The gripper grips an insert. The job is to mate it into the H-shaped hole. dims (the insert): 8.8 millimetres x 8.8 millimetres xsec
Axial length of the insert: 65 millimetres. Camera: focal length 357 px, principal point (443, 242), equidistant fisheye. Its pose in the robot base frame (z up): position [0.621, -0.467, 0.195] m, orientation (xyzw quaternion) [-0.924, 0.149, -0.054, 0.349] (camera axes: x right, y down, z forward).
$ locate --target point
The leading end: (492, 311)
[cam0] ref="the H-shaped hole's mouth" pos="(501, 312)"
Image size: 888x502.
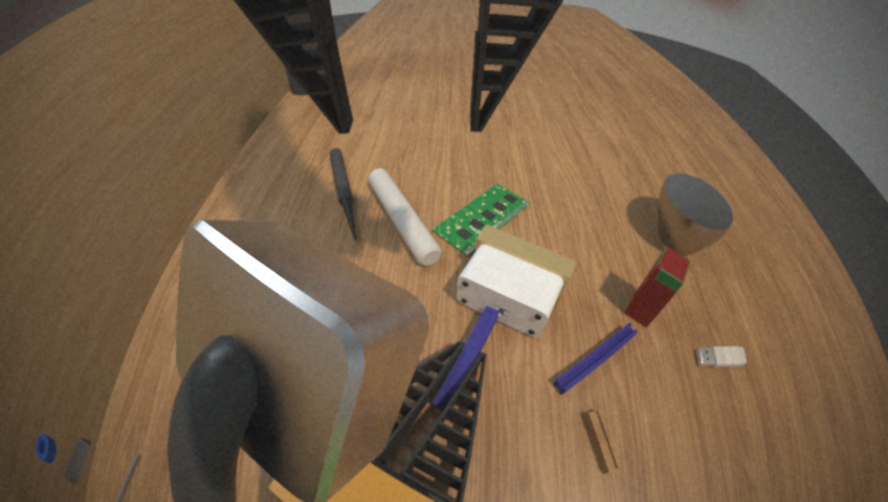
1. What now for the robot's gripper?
Tilt the insert's tail end 3° to the left and 5° nearer to the camera, pivoting on its leading end. Shift the insert 4.6 mm to the right and 3.1 mm nearer to the camera. Then guide it straight in.

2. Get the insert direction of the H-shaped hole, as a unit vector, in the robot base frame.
[0.75, 0.66, 0.00]

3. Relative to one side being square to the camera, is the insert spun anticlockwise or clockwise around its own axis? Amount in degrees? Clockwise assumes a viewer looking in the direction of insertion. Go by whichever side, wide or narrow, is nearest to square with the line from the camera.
Hard to tell from this view: somewhere between 3° anticlockwise and 36° anticlockwise. A closer look or another angle would help.

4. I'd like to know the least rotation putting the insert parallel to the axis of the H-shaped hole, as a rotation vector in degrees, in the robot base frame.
[-3, 4, -2]

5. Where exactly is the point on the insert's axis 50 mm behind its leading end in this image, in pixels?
(453, 384)

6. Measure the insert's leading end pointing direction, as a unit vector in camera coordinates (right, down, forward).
[0.47, -0.72, 0.51]

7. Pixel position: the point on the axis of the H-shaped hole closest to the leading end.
(500, 312)

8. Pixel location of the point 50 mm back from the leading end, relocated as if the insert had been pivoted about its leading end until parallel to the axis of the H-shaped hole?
(451, 380)
